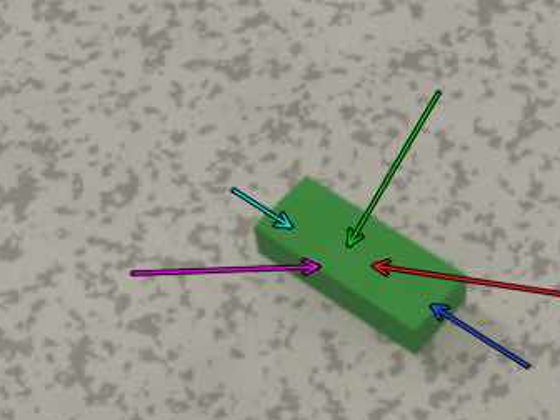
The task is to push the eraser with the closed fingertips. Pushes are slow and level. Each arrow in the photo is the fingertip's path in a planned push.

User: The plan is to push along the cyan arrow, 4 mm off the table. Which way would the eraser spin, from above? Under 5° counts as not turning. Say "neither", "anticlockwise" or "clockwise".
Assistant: neither
